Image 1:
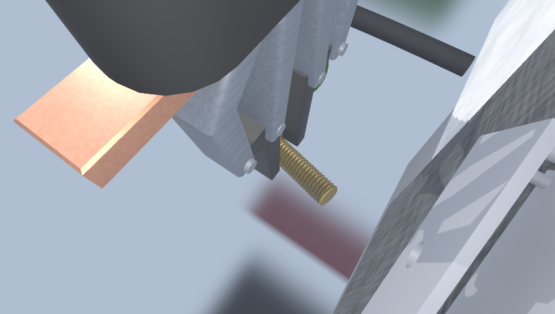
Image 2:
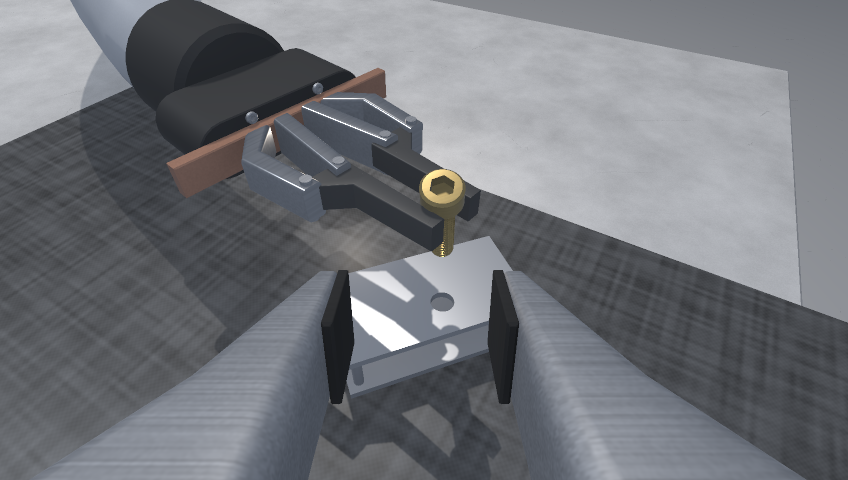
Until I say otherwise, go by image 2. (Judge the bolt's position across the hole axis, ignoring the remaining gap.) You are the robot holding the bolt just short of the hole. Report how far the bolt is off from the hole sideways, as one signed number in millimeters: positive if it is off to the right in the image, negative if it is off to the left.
-2 mm
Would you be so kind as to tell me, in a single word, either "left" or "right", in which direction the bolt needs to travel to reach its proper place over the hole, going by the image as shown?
right
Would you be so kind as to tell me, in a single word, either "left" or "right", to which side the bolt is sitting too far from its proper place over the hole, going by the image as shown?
left
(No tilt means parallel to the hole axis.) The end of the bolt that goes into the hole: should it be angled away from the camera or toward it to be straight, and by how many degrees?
Toward the camera, 18°
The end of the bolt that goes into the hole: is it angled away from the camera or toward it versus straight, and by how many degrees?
Away from the camera, 18°
